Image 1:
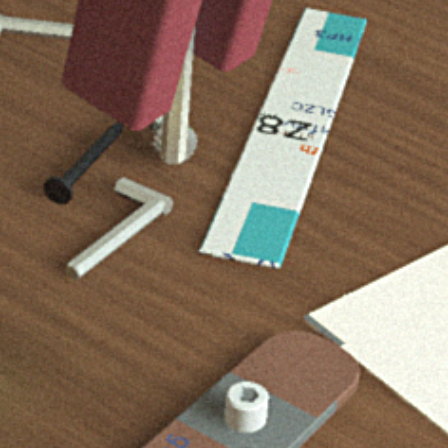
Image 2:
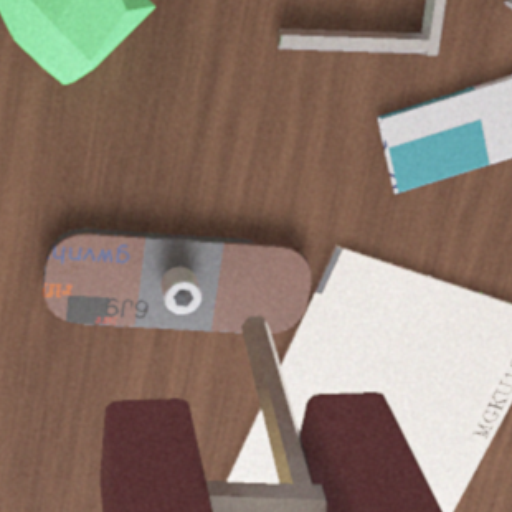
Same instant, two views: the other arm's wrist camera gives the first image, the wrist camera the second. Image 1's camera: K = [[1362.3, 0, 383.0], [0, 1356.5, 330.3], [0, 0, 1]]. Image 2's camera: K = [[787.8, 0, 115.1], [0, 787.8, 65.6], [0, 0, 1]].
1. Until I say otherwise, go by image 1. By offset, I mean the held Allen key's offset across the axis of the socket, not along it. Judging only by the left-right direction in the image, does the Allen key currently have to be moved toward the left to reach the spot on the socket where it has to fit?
No
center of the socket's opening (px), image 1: (247, 394)
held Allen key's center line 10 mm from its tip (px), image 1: (175, 109)
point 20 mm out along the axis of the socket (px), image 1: (254, 308)

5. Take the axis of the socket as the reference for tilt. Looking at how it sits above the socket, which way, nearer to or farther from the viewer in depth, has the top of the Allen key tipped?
Toward the viewer

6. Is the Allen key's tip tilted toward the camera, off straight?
No.
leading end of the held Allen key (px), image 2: (254, 325)
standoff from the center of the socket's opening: 41.1 mm
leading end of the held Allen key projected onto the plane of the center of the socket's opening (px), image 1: (166, 345)
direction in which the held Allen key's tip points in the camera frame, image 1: [-0.16, 0.68, 0.71]
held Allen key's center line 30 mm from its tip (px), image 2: (301, 500)
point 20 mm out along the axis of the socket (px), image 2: (201, 357)
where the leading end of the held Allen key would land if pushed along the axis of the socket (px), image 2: (202, 208)

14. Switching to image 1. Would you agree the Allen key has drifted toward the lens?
No
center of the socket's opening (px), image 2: (183, 298)
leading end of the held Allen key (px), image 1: (172, 157)
